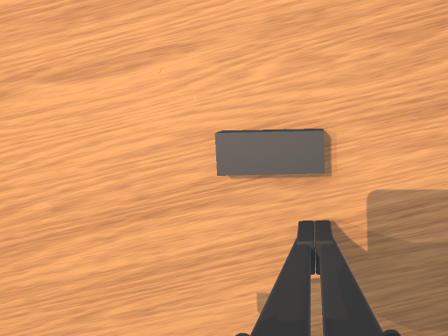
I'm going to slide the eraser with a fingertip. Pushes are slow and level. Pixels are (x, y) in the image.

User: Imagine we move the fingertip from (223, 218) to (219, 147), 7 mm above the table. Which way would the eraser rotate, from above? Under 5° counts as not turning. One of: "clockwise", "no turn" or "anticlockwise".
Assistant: clockwise
